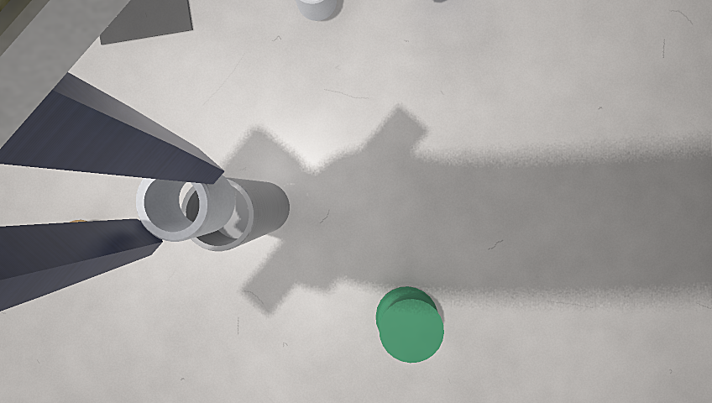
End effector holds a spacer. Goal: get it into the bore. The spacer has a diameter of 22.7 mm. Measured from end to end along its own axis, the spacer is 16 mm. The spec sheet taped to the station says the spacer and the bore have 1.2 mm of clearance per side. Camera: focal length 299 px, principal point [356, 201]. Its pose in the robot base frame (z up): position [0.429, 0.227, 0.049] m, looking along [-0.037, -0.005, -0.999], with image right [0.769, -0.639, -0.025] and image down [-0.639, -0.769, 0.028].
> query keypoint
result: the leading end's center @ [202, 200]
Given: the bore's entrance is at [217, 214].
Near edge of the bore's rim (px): [248, 211]
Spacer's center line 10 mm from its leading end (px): [184, 202]
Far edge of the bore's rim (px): [185, 217]
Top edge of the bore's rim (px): [213, 182]
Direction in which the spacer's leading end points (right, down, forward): [0.05, -0.06, 1.00]
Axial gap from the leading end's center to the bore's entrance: 14.5 mm
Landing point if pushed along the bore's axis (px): [222, 199]
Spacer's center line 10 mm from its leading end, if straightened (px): [185, 201]
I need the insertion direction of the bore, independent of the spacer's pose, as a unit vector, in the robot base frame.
[0.00, 0.00, -1.00]
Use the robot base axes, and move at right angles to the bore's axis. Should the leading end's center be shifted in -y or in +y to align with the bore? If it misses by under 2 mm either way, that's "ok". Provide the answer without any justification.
-y
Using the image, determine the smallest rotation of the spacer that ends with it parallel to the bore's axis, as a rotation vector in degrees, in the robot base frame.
[0, 2, 0]
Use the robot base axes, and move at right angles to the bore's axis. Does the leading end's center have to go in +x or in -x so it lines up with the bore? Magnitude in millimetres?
-x, 5.3 mm
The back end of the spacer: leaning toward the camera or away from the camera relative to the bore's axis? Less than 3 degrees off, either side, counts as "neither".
neither
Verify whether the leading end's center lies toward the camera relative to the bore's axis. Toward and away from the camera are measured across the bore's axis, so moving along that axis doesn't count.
Yes
